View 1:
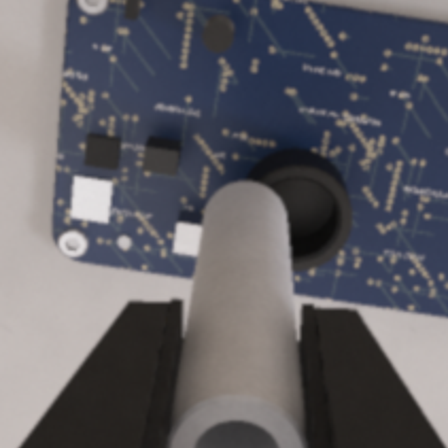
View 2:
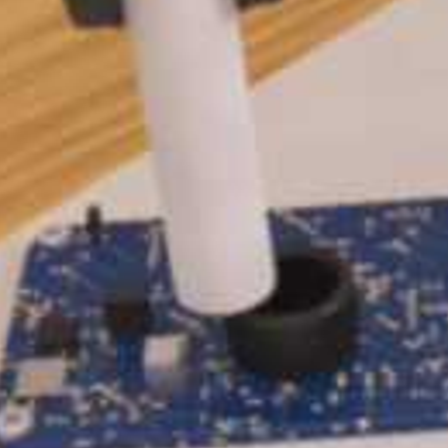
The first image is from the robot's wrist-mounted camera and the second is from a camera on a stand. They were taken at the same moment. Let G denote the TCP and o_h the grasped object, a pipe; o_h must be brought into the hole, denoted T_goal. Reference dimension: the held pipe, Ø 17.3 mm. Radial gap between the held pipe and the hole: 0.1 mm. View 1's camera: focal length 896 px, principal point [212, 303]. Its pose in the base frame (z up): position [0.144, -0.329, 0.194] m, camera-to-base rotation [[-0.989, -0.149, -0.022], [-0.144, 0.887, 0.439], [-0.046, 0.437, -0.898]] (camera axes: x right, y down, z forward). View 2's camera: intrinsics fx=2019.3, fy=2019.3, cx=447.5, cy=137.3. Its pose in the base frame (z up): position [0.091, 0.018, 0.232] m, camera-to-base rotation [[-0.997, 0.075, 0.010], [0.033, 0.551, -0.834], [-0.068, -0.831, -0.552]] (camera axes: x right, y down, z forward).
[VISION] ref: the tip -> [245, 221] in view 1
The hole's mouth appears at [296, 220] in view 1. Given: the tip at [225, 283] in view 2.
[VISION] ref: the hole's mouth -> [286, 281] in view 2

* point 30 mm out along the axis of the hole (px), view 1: [302, 280]
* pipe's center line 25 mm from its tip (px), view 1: [243, 267]
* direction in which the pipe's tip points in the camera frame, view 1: [0.04, -0.42, 0.91]
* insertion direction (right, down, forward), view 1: [0.05, -0.44, 0.90]
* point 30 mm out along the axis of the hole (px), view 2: [266, 139]
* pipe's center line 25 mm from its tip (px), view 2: [205, 164]
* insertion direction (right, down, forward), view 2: [0.07, 0.83, 0.55]
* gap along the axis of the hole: 1.5 mm
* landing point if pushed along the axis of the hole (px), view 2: [226, 290]
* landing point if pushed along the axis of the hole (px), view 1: [245, 218]

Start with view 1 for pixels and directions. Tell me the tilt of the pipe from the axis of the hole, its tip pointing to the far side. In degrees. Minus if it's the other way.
+1.1

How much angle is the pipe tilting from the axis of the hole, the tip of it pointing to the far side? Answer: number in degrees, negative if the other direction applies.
+1.1

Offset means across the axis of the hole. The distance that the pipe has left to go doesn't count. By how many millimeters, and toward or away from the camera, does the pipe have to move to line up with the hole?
0.9 mm away from the camera.

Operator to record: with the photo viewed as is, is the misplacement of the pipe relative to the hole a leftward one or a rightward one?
Leftward
